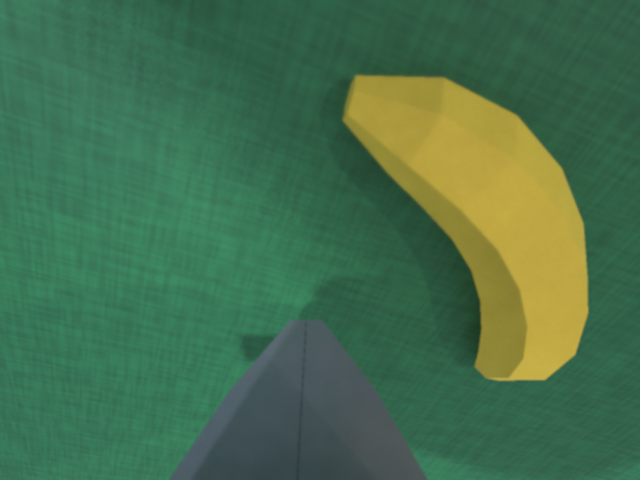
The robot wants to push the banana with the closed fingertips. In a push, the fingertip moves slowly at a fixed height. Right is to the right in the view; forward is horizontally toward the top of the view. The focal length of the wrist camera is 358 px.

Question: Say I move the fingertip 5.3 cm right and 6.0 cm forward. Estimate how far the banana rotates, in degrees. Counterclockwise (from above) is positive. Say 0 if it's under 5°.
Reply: -43
